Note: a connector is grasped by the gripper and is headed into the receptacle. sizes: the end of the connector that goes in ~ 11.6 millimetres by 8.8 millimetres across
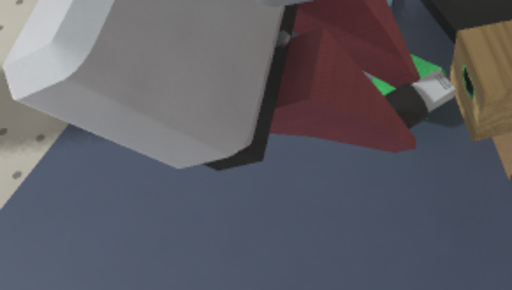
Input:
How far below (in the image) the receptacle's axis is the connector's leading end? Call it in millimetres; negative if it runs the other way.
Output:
-1.7

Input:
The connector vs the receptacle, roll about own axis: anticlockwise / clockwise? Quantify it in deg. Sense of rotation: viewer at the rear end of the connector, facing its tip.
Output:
Unclear from this view: somewhere between 22° clockwise and 7° anticlockwise. A closer look or another angle would help.

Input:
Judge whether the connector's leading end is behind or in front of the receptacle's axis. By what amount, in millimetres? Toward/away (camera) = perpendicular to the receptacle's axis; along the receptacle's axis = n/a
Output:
Unclear from this view: somewhere between 11.0 mm in front and 1.0 mm behind. A closer look or another angle would help.

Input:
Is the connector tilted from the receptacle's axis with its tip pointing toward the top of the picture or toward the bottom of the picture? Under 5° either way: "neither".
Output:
Up

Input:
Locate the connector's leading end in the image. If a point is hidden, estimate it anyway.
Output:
[446, 82]

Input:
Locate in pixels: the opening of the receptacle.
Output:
[468, 82]

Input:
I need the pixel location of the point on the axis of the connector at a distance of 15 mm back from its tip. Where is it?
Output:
[417, 100]

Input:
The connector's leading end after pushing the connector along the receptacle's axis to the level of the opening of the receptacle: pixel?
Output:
[468, 78]
